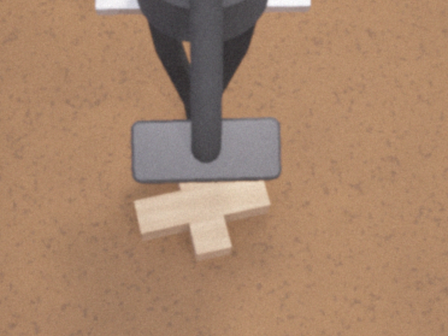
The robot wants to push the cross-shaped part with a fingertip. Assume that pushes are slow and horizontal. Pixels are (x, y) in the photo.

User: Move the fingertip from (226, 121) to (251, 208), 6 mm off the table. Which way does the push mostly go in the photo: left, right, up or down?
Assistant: down

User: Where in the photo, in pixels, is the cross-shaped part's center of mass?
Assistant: (201, 207)

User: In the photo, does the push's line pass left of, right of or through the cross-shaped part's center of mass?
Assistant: Right of it

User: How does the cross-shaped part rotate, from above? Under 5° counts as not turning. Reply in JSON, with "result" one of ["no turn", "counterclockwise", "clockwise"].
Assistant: {"result": "clockwise"}
